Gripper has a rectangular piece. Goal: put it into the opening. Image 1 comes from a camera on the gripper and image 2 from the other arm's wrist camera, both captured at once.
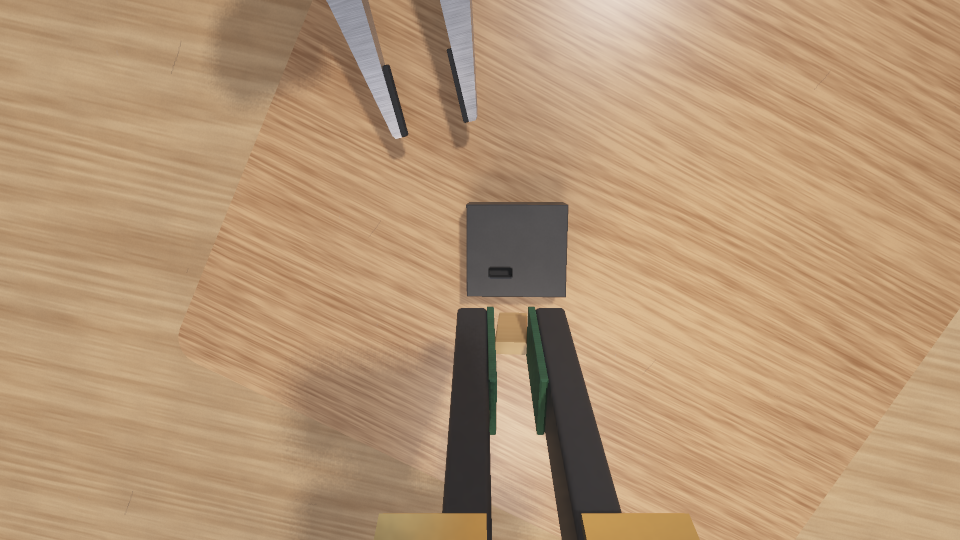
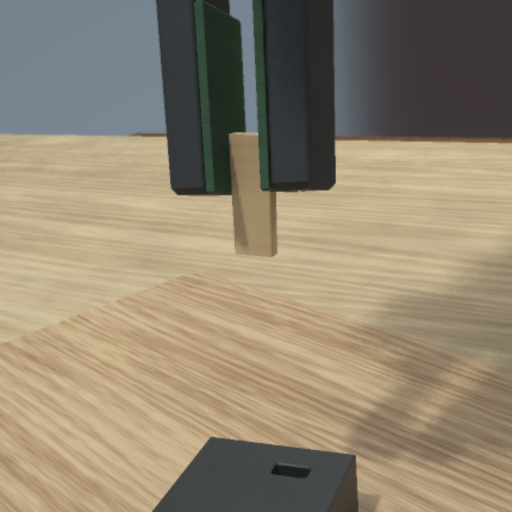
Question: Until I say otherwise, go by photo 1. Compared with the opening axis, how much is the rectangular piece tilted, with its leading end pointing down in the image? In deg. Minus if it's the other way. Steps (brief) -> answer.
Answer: Leading end at (513, 317)
20 mm back along its center line: (511, 340)
If it were straight, that would be at (514, 335)
The difference has a component of 4.6 px down in the image
At about 3.1 px/mm, that's 4.6 / 3.1 = 1.5 mm
Its tail end leans asin(1.5 / 20) = 4° that way, so its leading end points up in the image
=> -4

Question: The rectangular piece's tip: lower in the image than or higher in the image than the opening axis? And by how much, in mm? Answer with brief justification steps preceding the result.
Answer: Leading end at (513, 317), opening at (500, 272)
Gap along the axis ≈ 59.7 mm
Pushed straight in, it lands at (510, 282)
Its miss has a component of 9.5 px down in the image
Scale that way ≈ 2.15 px/mm
Offset = 9.5 / 2.15 = 4.4 mm
=> lower, 4.4 mm

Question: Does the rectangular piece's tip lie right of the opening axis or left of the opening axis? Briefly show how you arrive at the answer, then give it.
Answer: Leading end at (513, 317), opening at (500, 272)
Gap along the axis ≈ 59.7 mm
Pushed straight in, it lands at (510, 282)
Its miss has a component of 9.8 px right
Scale that way ≈ 2.19 px/mm
Offset = 9.8 / 2.19 = 4.5 mm
=> right

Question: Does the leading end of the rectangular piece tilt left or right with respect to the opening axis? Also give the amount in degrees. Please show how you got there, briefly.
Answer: Leading end at (513, 317)
20 mm back along its center line: (511, 340)
If it were straight, that would be at (514, 335)
The difference has a component of 3.3 px left
At about 3.24 px/mm, that's 3.3 / 3.24 = 1.0 mm
Its tail end leans asin(1.0 / 20) = 3° that way, so its leading end points right
=> right, 3 degrees
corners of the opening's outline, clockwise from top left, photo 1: (488, 267), (512, 267), (512, 277), (488, 277)
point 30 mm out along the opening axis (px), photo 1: (500, 286)
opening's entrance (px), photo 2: (290, 470)
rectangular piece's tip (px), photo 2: (256, 253)
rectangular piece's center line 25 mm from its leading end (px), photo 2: (251, 140)
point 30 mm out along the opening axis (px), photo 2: (279, 374)
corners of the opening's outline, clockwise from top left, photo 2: (275, 462), (311, 467), (305, 477), (269, 472)
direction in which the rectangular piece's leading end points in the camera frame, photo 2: [0.02, 0.87, 0.49]
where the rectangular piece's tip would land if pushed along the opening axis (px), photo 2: (280, 459)
